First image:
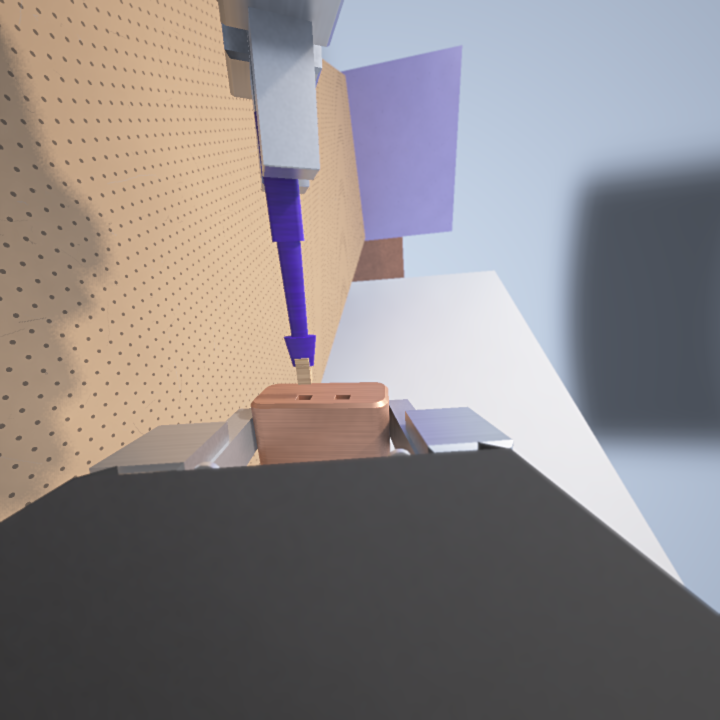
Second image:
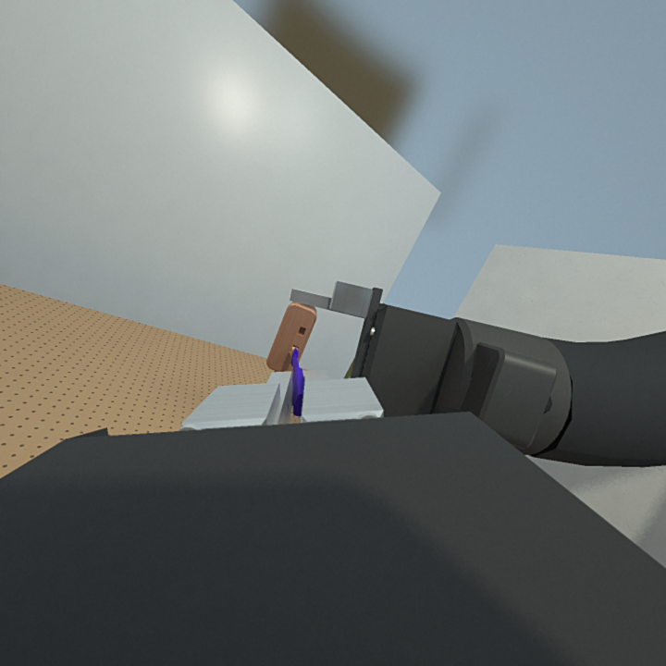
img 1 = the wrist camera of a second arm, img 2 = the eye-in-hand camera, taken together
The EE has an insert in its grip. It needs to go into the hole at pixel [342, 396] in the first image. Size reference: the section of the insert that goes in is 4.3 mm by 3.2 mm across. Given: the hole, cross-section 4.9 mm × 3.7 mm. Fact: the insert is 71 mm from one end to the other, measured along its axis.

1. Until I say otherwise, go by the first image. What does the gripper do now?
Swing the insert's back end 7 degrees farther from the camera, pivoting on its tip. Turn it 7 degrees clockwise, as seen from its back end. Move the insert 1.1 cm right and 0.3 cm closer to the camera. Then push it straight in.
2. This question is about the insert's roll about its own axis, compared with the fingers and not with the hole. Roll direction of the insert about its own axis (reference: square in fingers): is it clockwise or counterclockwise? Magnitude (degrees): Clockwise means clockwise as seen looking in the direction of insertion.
Unclear from this view: somewhere between 23 degrees clockwise and 12 degrees counterclockwise. I'd look again from closer, or from another side.
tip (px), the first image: (305, 382)
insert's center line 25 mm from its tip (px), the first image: (296, 306)
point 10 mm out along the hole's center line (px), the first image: (340, 367)
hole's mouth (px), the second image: (301, 331)
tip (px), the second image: (293, 350)
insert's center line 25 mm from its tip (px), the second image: (295, 363)
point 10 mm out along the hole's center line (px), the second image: (300, 334)
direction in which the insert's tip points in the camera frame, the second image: [-0.16, -0.17, 0.97]
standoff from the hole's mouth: 0.5 cm
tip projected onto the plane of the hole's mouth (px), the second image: (294, 348)
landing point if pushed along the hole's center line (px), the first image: (307, 397)
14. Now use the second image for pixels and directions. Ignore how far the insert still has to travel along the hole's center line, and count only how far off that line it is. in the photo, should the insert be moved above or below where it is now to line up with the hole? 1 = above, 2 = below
1
